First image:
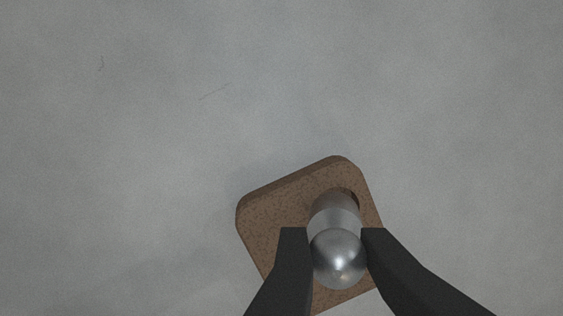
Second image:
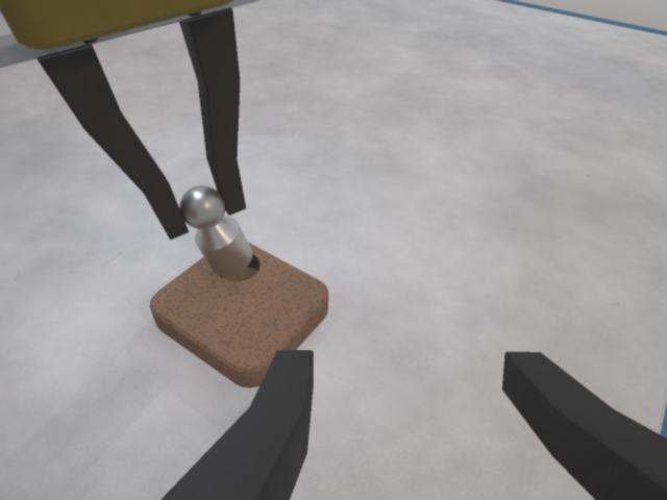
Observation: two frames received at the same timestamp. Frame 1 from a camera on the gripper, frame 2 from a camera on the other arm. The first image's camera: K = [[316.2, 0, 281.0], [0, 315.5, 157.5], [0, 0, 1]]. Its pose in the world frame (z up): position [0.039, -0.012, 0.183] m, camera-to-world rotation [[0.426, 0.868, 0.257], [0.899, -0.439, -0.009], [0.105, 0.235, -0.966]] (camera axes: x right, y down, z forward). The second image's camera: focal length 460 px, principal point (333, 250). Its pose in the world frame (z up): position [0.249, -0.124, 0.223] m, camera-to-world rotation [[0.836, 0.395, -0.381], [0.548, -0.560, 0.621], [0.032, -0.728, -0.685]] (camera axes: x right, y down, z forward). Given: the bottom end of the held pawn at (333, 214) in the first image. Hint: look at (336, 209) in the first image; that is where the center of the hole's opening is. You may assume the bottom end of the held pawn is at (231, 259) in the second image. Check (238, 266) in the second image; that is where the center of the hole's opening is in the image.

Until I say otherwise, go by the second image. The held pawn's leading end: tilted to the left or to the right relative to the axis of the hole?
Right
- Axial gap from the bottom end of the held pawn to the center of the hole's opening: 6.6 mm
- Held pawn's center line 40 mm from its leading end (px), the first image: (336, 258)
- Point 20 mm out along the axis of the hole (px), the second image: (234, 238)
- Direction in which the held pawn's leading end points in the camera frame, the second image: [0.19, 0.64, 0.75]
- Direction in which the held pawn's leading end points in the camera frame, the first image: [0.14, -0.21, 0.97]
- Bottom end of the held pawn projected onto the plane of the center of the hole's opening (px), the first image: (330, 209)

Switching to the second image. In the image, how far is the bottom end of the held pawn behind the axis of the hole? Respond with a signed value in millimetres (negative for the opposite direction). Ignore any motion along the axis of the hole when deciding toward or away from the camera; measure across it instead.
-0.7
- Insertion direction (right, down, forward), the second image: [-0.03, 0.73, 0.69]
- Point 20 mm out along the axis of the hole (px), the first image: (349, 227)
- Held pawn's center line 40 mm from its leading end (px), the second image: (202, 206)

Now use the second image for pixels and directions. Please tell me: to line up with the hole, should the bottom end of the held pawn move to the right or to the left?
Right

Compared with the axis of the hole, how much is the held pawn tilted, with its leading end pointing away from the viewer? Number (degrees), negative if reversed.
2.6
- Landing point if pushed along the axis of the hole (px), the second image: (233, 267)
